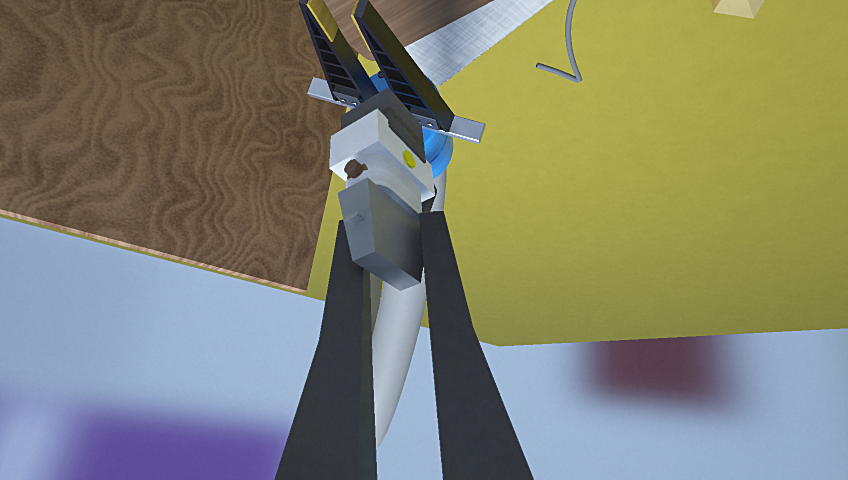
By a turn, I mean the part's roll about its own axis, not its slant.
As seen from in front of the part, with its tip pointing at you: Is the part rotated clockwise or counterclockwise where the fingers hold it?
clockwise
